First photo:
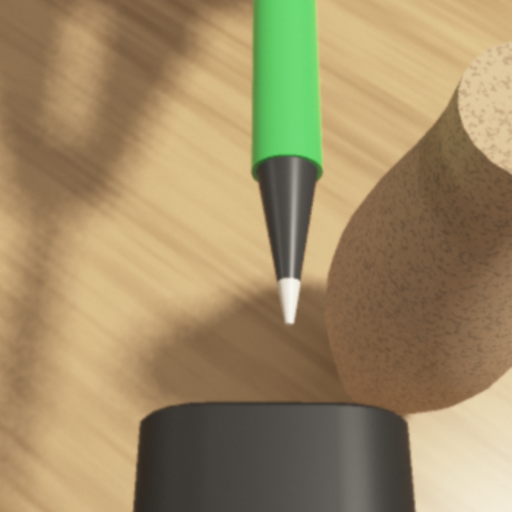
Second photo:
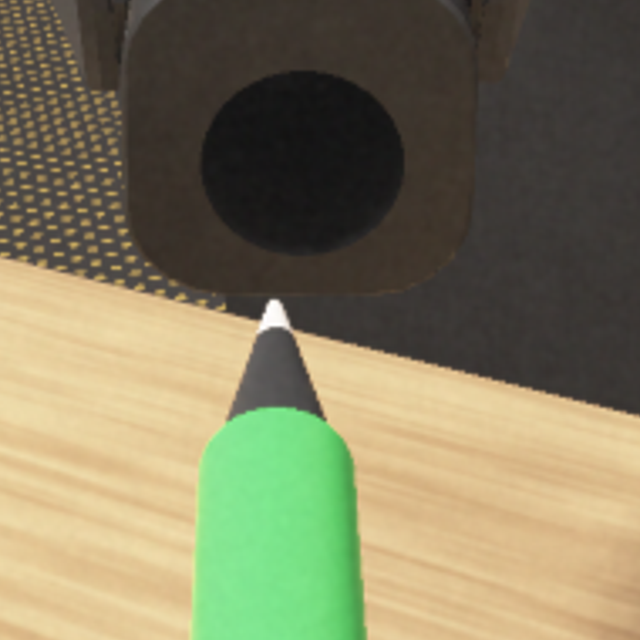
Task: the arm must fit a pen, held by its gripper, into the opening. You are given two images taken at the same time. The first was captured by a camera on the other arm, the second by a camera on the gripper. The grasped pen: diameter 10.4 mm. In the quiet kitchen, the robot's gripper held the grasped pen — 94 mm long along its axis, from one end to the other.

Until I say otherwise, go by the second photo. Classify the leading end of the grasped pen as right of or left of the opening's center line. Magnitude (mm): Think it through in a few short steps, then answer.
Leading end at [275, 306], opening at [302, 164]
Gap along the axis ≈ 16.1 mm
Pushed straight in, it lands at [273, 210]
Its miss has a component of 29.7 px left
Scale that way ≈ 12.03 px/mm
Offset = 29.7 / 12.03 = 2.5 mm
Answer: left, 2.5 mm

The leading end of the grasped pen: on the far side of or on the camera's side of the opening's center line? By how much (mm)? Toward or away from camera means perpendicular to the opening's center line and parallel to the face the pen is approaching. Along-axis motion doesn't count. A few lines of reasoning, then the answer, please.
The second photo: leading end at [275, 306], opening at [302, 164]
The first photo: leading end at [289, 324], opening at [271, 444]
Let g be the gap along the axis, d the offset away from the second photo's camera, and s the offset to the right in the second photo
s ≈ -2.5 mm
In the second photo it looks 10.7 mm out along the axis: 0.43 g + 0.9 d + 0.01 s = 10.7
In the first photo it looks 14.6 mm out along the axis: 0.97 g - 0.25 d + 0.01 s = 14.6
Solving: g = 16.2 mm, d = 4.2 mm
Answer: far side, 4.2 mm
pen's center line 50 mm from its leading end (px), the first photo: [284, 25]
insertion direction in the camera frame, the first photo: [-0.01, 0.81, -0.59]
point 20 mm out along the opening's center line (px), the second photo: [307, 282]
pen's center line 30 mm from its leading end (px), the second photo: [277, 542]
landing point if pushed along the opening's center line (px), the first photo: [291, 453]

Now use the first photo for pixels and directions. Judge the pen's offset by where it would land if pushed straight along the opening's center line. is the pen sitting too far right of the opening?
yes

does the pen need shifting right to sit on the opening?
no
